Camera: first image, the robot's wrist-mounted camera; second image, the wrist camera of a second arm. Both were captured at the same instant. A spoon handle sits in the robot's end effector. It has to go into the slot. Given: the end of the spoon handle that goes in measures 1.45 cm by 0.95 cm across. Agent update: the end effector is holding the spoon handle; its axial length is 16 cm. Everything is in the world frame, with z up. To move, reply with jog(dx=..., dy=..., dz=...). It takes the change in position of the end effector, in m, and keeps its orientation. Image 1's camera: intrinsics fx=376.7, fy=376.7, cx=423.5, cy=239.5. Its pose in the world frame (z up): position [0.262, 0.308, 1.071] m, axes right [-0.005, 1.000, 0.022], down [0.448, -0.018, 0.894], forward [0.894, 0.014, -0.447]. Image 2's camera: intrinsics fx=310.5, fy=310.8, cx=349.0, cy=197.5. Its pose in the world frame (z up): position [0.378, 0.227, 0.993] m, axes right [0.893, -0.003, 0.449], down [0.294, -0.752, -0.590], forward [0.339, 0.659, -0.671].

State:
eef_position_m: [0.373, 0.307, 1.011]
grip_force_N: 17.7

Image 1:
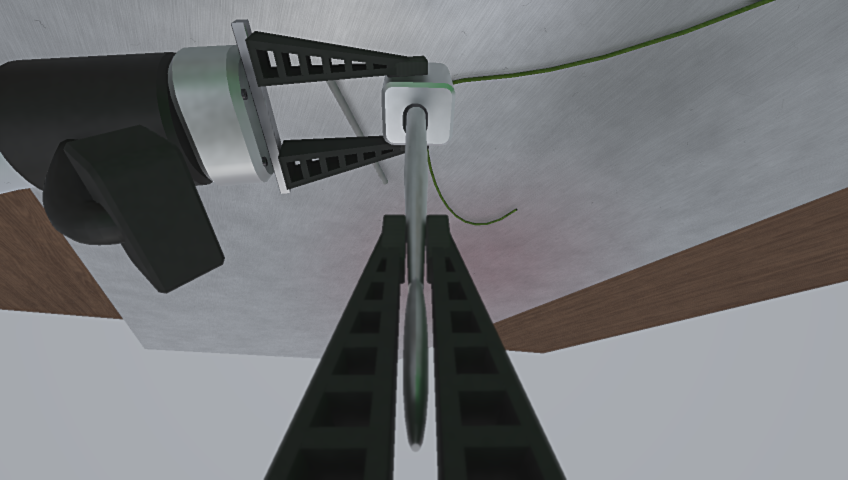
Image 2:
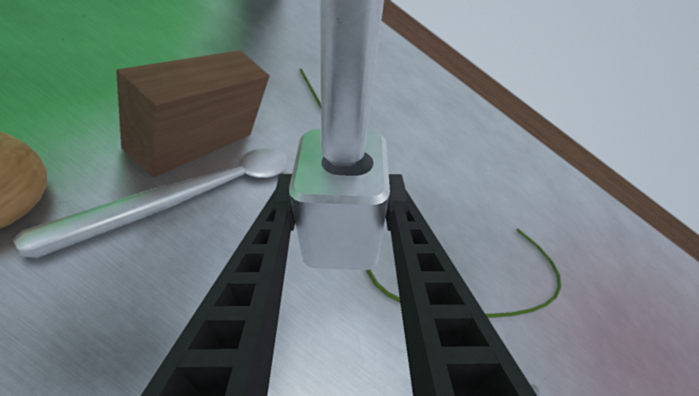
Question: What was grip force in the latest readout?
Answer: 17.7 N
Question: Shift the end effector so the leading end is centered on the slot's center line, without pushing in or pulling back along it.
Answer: jog(dx=0.002, dy=0.000, dz=0.001)
